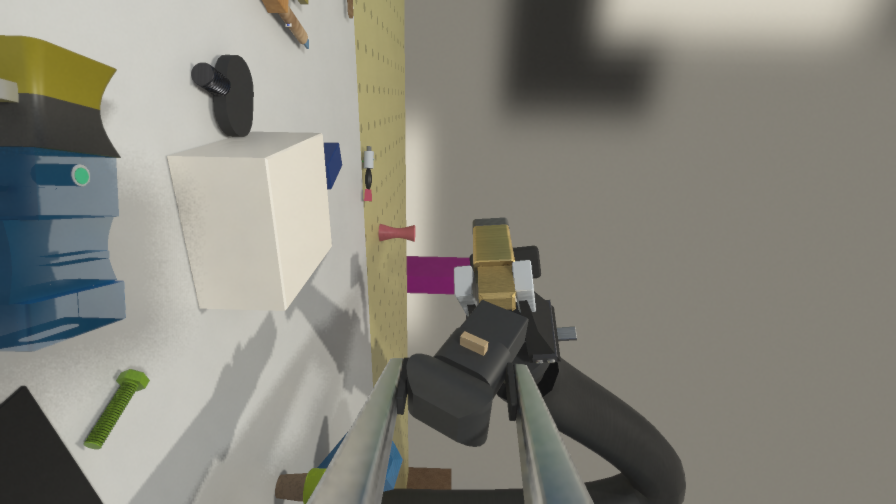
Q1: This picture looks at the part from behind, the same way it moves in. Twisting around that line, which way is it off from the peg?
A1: Clockwise.
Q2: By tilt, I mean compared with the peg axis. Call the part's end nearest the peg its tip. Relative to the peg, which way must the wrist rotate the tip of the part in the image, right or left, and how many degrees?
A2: Left, 28 degrees
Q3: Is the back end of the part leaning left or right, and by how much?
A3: Left, 28°
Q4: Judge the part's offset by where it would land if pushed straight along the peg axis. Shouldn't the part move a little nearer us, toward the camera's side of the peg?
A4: No
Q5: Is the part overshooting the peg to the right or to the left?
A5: right
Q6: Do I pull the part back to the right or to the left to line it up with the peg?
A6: left
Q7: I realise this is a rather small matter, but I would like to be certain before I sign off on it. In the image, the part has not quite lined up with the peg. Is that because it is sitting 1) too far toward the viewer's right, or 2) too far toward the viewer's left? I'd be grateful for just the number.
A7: 1
